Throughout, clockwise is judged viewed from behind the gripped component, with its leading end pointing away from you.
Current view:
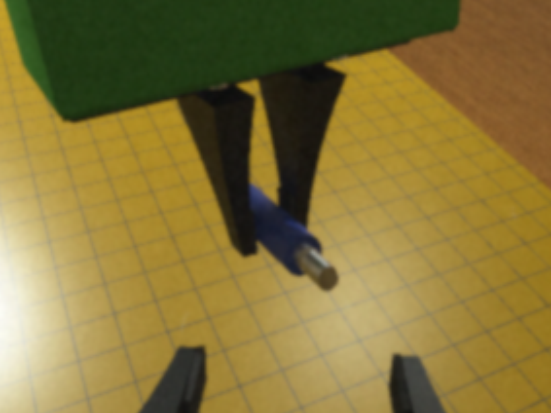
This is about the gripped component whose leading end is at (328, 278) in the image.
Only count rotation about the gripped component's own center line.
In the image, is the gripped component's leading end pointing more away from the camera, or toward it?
Toward

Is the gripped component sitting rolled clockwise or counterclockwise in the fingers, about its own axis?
Clockwise
